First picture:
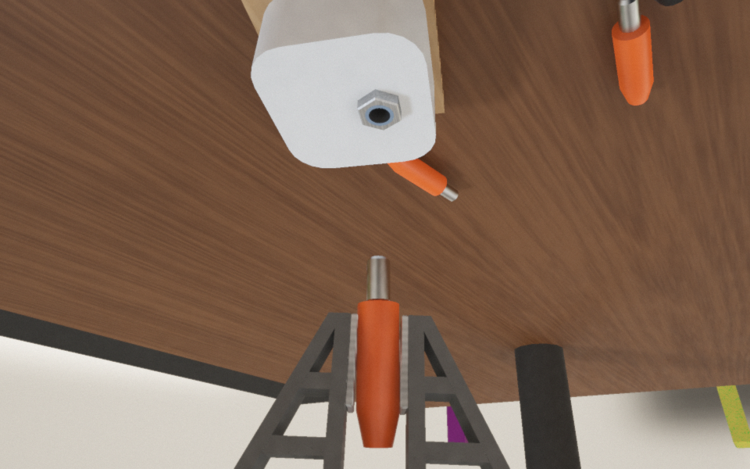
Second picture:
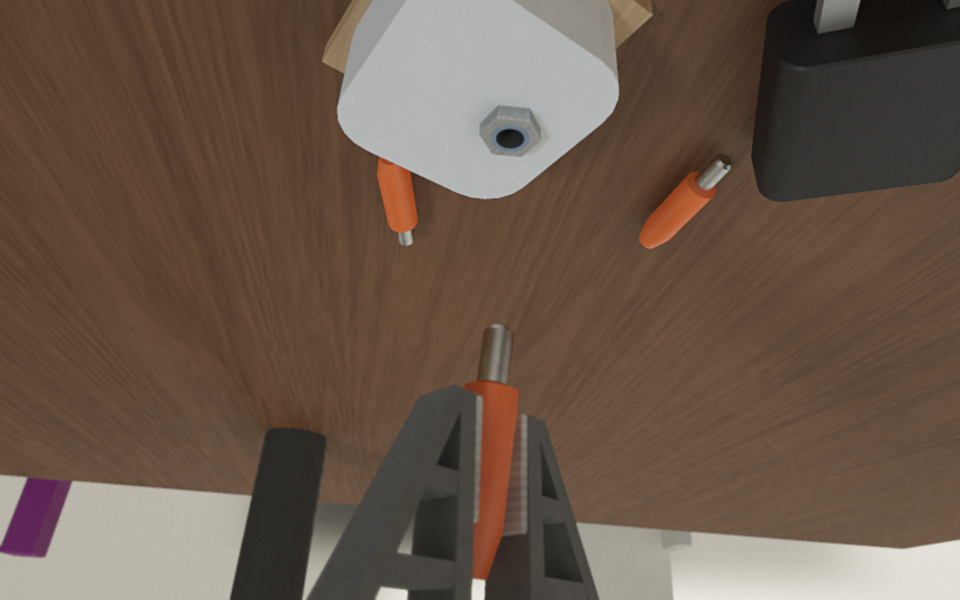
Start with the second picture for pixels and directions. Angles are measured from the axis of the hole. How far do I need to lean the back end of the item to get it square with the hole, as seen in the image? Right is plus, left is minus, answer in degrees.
5°
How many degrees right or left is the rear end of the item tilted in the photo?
5° left.
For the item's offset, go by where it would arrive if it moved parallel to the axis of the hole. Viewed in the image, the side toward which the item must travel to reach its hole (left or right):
Right
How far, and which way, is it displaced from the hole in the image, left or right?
0.8 mm left
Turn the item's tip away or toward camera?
away
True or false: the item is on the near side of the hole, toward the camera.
False
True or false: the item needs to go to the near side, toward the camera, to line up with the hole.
True
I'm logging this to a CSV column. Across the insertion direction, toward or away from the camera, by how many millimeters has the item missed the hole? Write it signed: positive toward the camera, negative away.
-2.3
